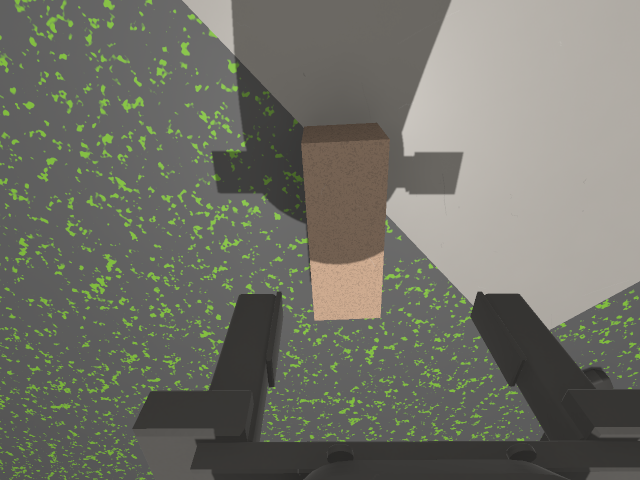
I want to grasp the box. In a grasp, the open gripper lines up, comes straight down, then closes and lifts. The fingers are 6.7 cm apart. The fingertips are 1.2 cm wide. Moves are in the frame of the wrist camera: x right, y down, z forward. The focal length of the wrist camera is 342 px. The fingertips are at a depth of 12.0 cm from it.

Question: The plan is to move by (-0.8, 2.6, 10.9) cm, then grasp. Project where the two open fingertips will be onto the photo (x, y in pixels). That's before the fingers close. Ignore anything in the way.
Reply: (288, 312) and (388, 312)

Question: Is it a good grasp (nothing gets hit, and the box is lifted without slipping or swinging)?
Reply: No

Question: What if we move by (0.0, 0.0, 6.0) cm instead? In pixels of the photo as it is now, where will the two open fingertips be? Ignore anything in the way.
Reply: (295, 282) and (422, 282)

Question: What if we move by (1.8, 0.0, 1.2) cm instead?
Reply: (331, 298) and (504, 298)
